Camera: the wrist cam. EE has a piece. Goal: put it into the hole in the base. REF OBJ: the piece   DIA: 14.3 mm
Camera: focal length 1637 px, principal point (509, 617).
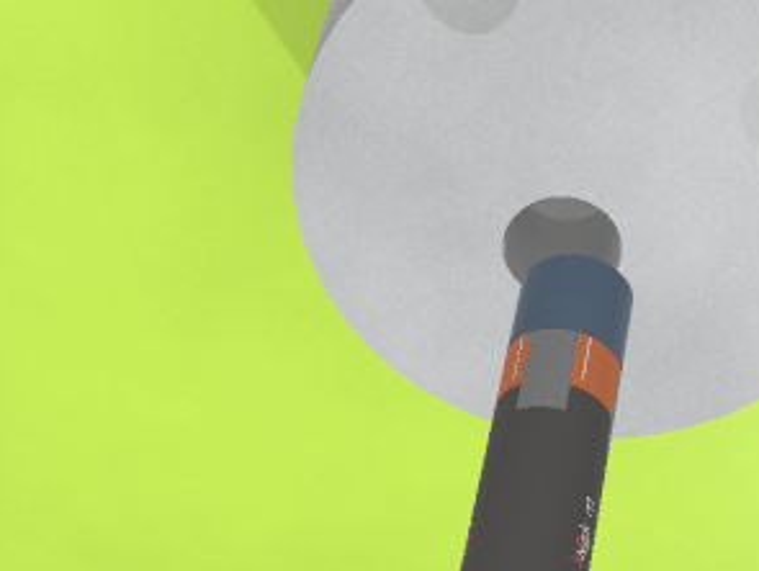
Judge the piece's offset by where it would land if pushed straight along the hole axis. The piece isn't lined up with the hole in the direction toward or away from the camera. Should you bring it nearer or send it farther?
Farther
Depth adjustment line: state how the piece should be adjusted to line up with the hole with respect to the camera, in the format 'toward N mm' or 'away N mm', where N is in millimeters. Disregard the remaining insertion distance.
away 11.9 mm
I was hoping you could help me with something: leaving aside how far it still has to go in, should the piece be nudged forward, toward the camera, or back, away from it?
back
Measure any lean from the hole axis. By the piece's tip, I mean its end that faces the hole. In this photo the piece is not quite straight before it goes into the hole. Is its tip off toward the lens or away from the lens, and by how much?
Toward the lens, 12°
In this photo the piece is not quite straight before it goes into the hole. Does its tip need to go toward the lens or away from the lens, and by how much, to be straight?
Away from the lens, 12°
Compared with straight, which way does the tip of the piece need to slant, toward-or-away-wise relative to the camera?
Away from the camera
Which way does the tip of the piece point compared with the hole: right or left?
Right
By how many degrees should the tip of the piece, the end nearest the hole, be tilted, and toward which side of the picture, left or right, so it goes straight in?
5° to the left
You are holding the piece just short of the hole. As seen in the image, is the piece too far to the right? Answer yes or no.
Yes
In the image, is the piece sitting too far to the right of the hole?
Yes
